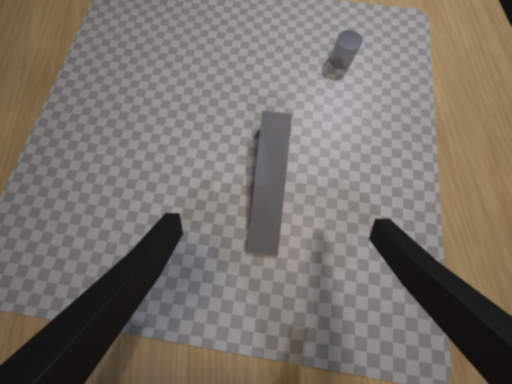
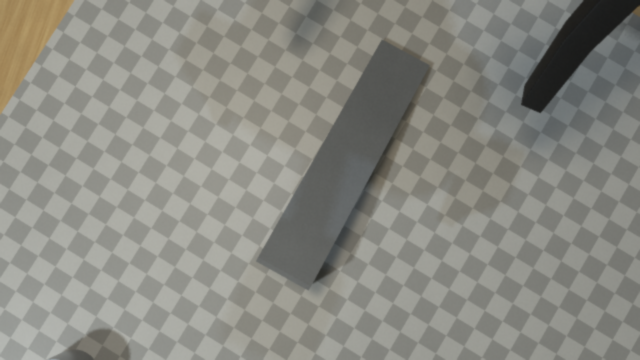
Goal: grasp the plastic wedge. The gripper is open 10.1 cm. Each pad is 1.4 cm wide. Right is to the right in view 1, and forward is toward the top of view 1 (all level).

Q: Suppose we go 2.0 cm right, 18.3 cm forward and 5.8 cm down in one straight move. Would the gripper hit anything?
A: Yes
